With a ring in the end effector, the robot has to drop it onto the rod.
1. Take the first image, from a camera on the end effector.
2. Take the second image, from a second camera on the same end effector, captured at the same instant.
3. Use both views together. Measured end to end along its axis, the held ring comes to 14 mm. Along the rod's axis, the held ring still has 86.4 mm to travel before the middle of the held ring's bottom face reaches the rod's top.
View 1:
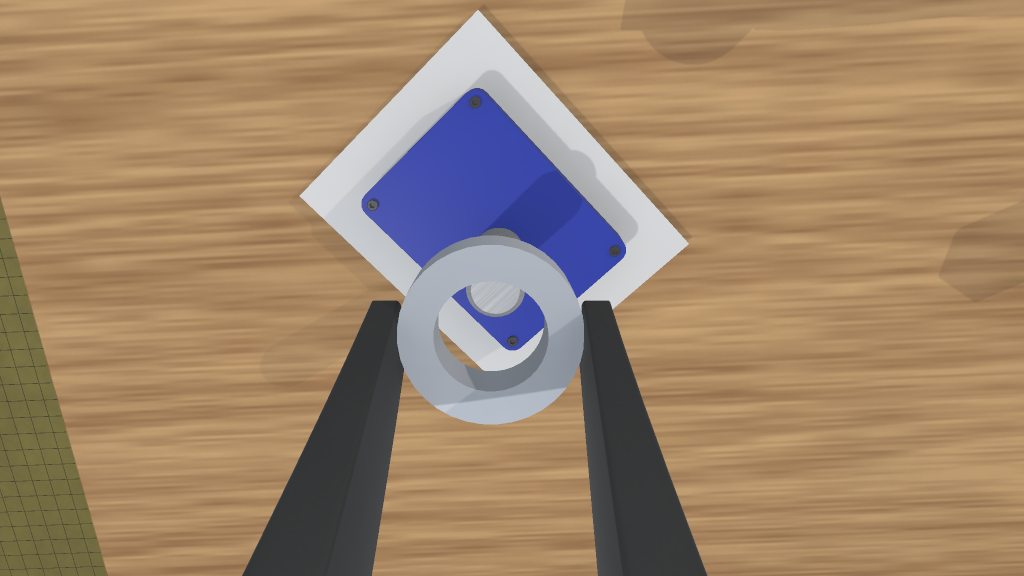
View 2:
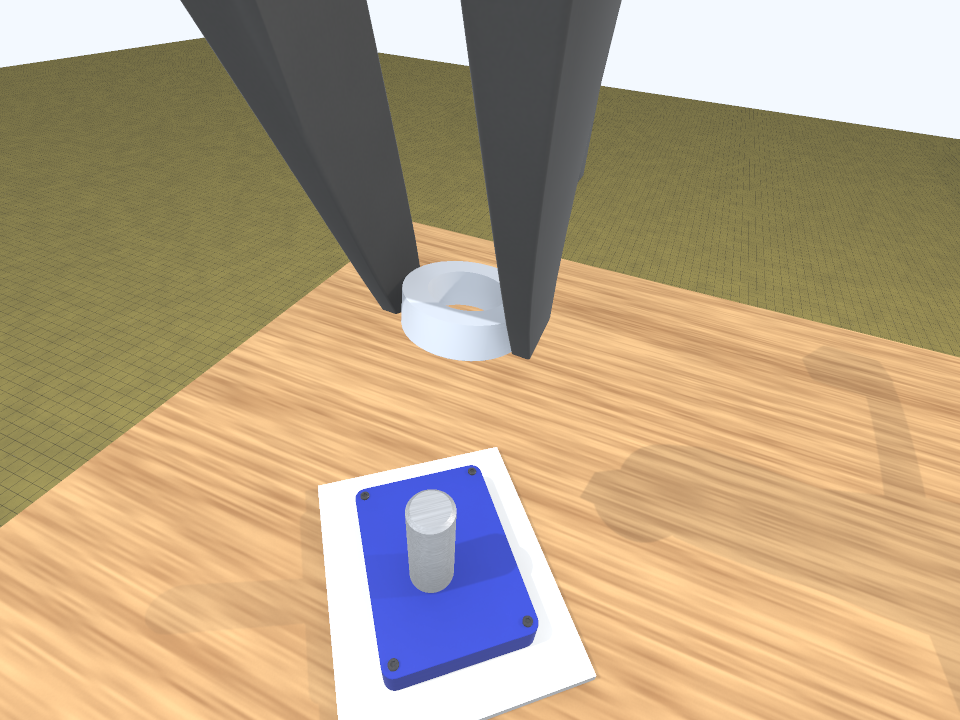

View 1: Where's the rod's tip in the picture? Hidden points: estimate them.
[495, 290]
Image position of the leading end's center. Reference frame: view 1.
[491, 321]
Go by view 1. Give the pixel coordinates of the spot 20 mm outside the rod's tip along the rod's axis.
[493, 309]
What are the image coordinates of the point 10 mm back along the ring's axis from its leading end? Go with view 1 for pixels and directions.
[491, 332]
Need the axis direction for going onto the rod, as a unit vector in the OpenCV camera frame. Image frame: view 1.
[0.01, -0.31, 0.95]
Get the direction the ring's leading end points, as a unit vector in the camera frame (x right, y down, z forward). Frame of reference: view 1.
[-0.02, -0.23, 0.97]
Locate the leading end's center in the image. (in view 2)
[463, 324]
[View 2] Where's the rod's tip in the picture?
[430, 508]
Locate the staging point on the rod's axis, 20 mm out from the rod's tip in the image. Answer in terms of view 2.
[430, 480]
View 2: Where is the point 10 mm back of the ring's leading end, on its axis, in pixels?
[466, 299]
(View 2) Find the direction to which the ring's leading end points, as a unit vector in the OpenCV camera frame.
[-0.12, 0.79, 0.60]
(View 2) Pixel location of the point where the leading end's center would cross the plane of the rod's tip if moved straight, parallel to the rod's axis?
[457, 474]
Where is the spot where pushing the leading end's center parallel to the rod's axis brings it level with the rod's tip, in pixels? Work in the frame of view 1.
[499, 236]
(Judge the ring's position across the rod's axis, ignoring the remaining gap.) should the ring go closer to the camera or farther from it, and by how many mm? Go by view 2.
closer to the camera, 17.6 mm
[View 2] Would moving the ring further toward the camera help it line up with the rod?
Yes
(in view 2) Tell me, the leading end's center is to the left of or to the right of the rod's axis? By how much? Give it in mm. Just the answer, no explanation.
11.5 mm right
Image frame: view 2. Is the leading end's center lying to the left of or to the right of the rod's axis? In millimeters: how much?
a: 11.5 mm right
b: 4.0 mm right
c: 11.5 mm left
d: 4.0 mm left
a
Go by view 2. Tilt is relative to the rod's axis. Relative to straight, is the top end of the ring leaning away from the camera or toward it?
It leans 3 degrees away from the camera.
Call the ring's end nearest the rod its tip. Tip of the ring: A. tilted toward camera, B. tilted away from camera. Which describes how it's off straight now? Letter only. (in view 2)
A
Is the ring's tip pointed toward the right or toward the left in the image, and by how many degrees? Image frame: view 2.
Toward the left, 4°
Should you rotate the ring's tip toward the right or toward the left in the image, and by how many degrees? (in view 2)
Toward the right, 4°
